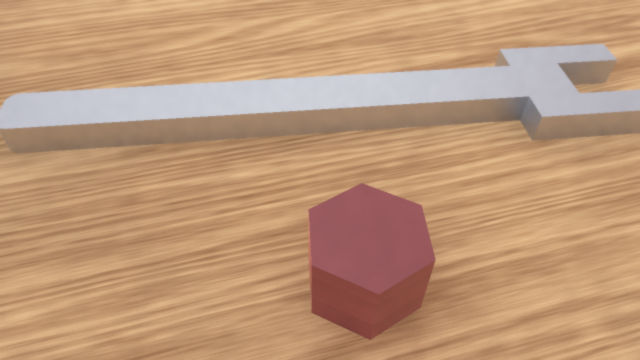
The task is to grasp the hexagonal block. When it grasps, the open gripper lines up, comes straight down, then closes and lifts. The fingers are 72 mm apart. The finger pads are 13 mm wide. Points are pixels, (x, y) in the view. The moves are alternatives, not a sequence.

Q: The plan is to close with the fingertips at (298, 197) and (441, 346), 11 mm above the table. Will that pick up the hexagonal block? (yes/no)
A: yes

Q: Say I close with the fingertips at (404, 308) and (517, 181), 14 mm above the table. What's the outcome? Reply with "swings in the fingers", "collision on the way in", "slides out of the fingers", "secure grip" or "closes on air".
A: collision on the way in

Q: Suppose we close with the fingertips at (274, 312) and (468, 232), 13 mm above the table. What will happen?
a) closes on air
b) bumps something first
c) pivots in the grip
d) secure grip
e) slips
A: d

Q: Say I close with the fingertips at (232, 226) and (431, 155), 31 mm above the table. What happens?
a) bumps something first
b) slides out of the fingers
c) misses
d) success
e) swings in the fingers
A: c

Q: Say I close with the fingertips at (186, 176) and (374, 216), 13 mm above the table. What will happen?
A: A finger hits the hexagonal block on the way in.

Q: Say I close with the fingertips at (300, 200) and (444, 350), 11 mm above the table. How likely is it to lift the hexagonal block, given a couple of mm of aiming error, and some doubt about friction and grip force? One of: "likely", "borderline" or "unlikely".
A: likely
